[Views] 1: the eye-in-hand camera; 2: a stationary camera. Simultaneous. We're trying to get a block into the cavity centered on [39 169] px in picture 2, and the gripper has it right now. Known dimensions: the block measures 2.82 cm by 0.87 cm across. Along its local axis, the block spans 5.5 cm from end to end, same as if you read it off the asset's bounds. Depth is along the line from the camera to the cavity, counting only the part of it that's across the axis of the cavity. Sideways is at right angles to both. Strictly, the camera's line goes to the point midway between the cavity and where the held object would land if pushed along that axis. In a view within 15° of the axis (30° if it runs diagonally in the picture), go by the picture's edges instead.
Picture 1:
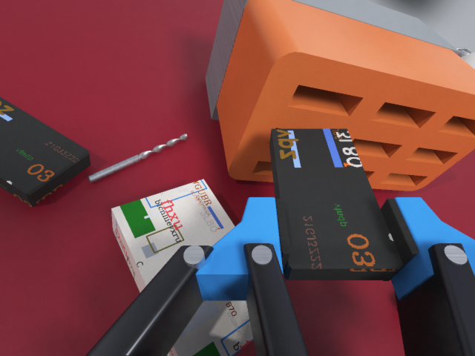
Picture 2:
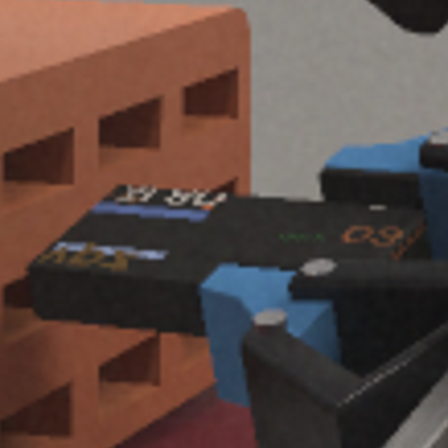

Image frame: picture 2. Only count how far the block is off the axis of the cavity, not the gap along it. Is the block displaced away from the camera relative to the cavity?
No
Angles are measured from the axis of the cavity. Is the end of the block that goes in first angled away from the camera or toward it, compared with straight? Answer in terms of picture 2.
away
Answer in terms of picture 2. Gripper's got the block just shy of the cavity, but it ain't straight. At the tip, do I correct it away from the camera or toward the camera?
Toward
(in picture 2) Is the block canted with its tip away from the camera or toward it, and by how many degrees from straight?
Tip away from the camera, 9.7°
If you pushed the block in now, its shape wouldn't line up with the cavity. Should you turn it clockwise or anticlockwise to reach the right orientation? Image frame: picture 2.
Turn it clockwise.
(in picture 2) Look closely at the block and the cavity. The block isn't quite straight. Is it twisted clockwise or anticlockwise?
anticlockwise
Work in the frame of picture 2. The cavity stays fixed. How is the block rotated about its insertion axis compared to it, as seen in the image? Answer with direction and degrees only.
counterclockwise 17.0 degrees
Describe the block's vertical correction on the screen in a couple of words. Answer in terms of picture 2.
Move it up
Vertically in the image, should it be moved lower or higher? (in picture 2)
Higher
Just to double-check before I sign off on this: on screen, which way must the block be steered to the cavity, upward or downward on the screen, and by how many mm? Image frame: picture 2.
Upward, 11.8 mm
